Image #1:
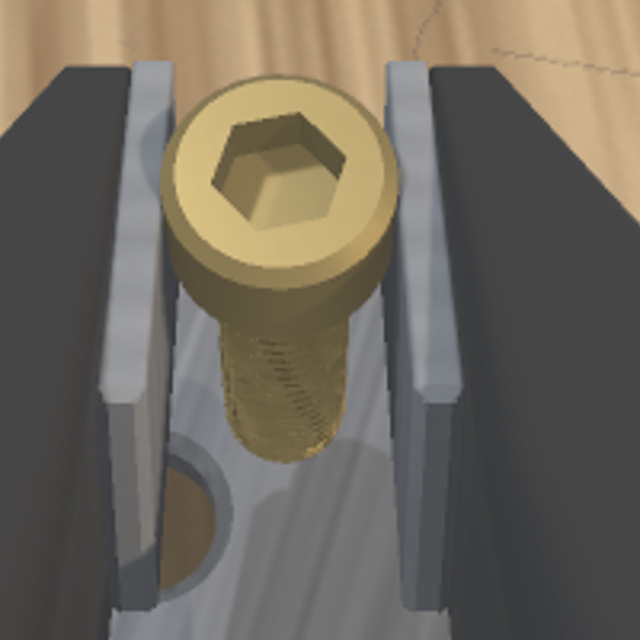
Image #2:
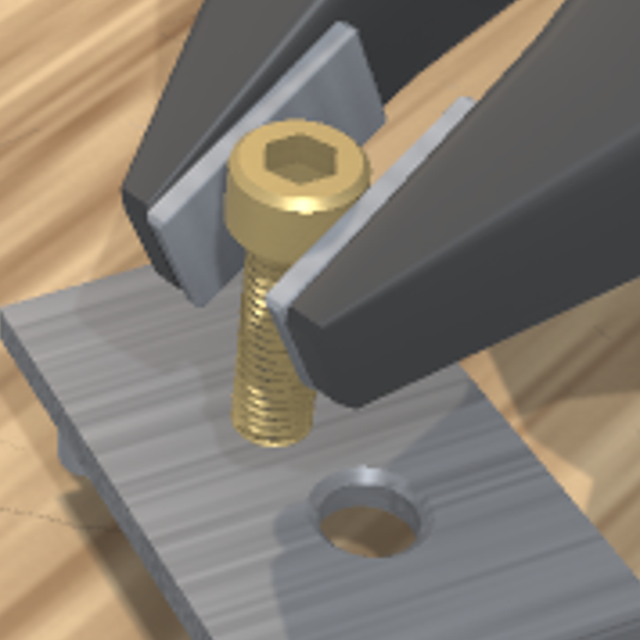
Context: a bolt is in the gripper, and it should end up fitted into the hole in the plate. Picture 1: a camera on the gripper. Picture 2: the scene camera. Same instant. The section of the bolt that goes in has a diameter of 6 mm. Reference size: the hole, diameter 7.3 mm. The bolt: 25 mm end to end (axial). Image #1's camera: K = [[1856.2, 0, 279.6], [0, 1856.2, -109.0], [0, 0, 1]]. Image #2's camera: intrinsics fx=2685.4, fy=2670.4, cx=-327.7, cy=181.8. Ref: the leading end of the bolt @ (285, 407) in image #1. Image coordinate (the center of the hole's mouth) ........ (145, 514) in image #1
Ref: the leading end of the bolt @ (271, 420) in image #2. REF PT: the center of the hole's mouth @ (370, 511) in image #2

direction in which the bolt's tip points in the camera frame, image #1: [0.01, 0.59, 0.81]
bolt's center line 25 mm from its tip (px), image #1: (279, 171)
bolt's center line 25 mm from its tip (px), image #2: (300, 160)
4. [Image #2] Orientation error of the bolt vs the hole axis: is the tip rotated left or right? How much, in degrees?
left, 1 degree
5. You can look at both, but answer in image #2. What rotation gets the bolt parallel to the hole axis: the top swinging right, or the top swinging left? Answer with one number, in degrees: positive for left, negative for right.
1
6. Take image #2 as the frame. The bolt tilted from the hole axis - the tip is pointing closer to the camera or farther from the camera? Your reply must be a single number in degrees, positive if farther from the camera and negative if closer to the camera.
1
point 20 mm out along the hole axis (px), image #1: (124, 365)
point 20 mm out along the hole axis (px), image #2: (394, 311)
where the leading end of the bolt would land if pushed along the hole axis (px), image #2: (266, 480)
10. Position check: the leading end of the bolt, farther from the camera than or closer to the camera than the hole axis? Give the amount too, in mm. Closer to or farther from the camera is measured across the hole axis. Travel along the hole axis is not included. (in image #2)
farther, 2 mm
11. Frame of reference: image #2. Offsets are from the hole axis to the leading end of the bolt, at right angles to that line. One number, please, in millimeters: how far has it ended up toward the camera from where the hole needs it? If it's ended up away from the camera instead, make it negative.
-2 mm
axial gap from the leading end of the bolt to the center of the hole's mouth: 6 mm
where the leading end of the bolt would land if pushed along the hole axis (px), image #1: (283, 450)
